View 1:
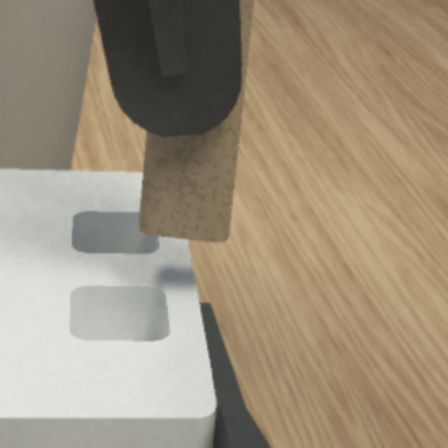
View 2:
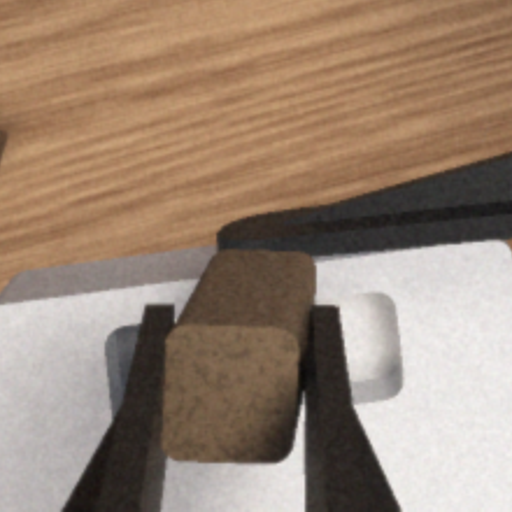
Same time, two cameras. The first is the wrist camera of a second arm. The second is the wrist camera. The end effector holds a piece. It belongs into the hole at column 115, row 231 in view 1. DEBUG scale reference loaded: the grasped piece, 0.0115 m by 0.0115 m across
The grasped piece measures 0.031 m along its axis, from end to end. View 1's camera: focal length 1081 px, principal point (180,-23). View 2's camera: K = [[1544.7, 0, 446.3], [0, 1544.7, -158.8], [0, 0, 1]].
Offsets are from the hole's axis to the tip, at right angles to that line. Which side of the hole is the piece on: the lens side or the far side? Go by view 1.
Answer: the lens side
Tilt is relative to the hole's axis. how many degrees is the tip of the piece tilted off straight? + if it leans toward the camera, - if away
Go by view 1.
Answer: +2°
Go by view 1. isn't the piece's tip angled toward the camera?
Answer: yes
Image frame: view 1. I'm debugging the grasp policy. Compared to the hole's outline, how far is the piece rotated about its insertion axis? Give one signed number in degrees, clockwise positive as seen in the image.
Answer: 9°
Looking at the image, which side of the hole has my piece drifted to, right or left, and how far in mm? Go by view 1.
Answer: Right, 9 mm
